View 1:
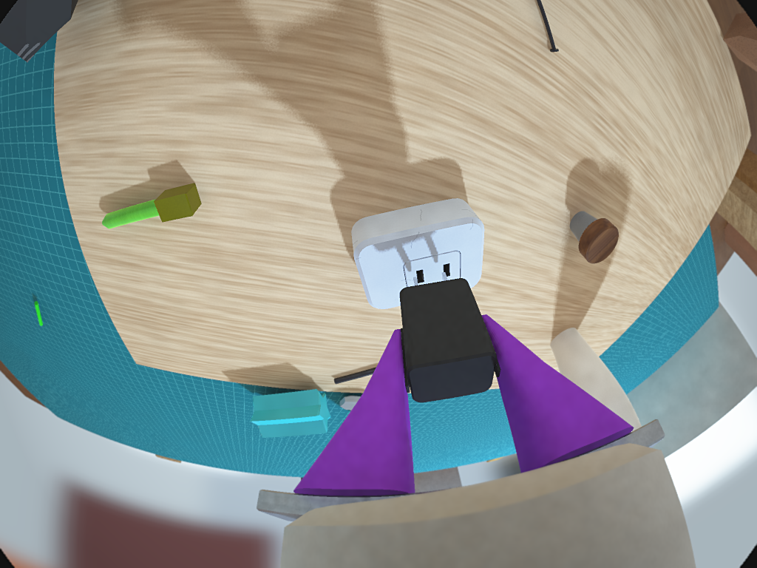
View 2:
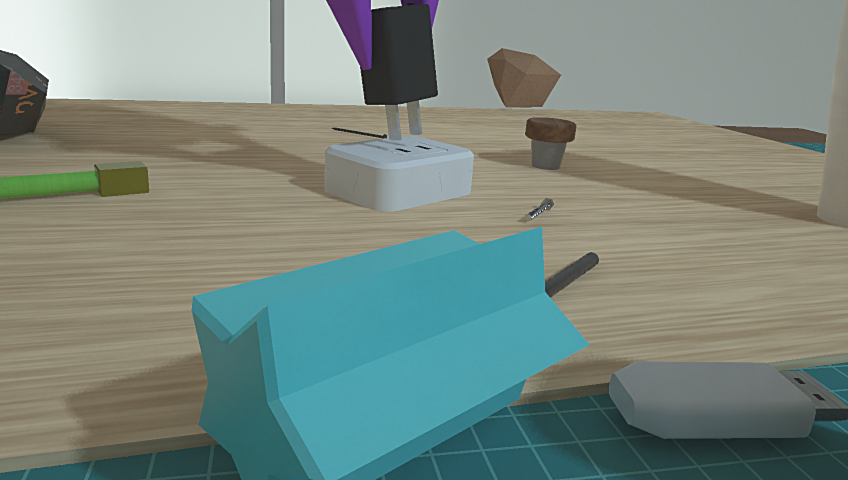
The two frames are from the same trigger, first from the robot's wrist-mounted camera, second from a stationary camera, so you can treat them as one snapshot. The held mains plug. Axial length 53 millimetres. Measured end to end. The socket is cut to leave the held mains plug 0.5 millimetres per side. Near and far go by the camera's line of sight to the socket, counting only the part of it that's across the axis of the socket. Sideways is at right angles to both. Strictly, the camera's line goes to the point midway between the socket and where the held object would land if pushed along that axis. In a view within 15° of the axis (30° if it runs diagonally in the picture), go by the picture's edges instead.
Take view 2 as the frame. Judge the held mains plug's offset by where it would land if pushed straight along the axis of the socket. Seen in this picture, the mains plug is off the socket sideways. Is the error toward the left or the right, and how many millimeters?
Toward the left, 3.3 mm

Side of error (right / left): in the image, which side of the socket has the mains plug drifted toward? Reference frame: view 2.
Left

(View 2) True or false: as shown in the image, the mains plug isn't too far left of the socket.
False

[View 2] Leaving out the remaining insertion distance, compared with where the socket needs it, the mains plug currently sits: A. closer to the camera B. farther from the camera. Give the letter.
A

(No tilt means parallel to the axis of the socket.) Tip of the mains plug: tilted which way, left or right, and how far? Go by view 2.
10° to the right

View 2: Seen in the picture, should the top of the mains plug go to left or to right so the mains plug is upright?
right
